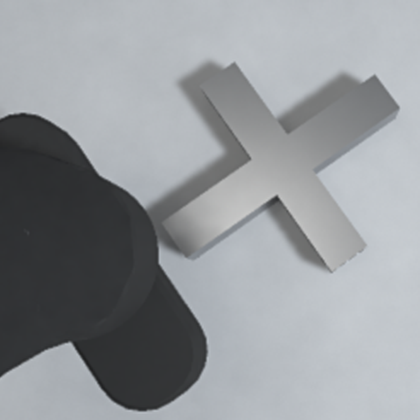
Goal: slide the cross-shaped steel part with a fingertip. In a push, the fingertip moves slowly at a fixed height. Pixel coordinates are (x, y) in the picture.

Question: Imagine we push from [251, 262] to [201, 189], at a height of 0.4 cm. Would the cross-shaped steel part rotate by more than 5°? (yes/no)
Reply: yes
